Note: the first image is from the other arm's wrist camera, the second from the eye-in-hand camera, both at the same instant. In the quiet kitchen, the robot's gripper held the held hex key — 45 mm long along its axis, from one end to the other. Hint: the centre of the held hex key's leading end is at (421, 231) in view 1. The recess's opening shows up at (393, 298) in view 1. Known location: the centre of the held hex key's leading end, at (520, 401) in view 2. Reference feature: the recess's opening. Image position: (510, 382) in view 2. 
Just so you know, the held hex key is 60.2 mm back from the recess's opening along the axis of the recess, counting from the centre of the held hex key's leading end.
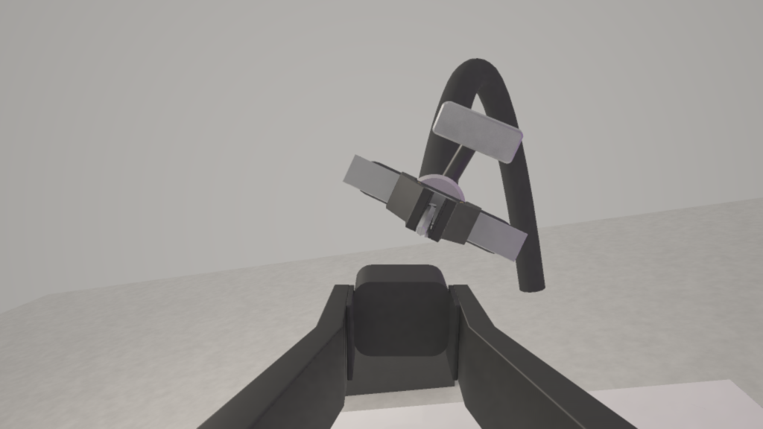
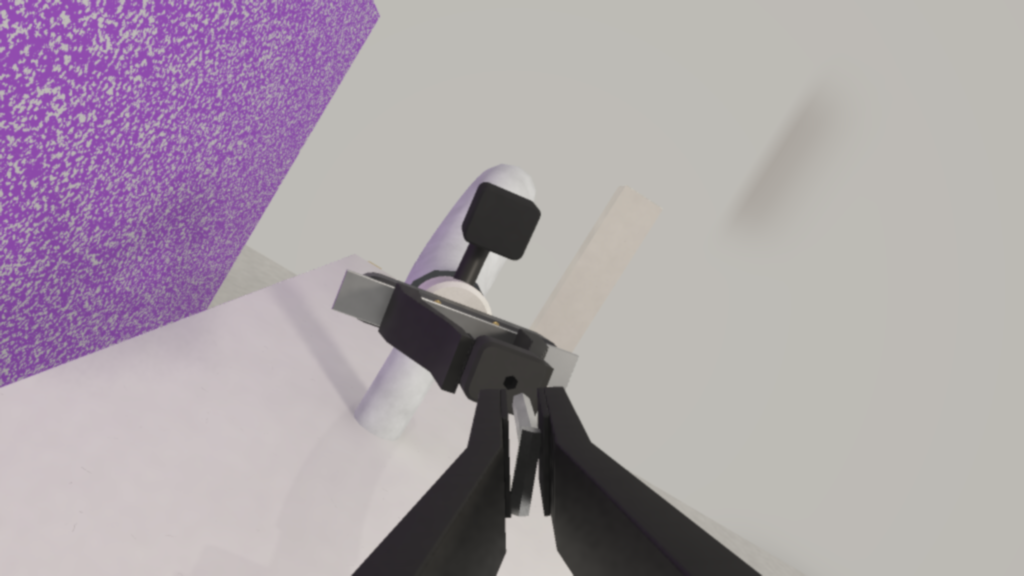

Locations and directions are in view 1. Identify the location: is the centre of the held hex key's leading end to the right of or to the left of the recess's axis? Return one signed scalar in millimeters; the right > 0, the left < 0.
+14
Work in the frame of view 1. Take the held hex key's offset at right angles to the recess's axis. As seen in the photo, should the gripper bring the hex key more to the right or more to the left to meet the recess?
It should bring it more to the left.
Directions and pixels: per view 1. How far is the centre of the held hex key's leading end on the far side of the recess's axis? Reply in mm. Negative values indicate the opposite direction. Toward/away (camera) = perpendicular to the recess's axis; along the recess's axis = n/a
-3
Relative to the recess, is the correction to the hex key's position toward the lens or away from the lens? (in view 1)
Away from the lens
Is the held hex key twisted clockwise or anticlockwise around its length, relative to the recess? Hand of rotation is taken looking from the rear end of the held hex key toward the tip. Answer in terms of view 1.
anticlockwise
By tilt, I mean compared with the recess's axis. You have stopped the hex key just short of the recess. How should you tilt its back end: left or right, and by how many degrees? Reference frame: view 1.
Left, 11°
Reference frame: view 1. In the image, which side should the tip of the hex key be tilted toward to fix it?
Right
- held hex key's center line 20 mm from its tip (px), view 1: (426, 219)
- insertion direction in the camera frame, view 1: [0.00, 0.23, -0.97]
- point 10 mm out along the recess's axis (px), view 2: (516, 389)
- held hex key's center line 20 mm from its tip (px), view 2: (524, 417)
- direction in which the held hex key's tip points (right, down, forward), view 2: [-0.03, -0.02, 1.00]
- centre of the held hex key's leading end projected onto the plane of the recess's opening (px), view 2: (482, 357)
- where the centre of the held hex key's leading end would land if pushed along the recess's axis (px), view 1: (436, 282)
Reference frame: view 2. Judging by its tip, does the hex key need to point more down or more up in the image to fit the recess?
up
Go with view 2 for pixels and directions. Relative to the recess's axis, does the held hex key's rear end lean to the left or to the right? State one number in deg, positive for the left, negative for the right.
+11
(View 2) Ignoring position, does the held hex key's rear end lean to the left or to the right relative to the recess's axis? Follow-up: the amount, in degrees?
11° left
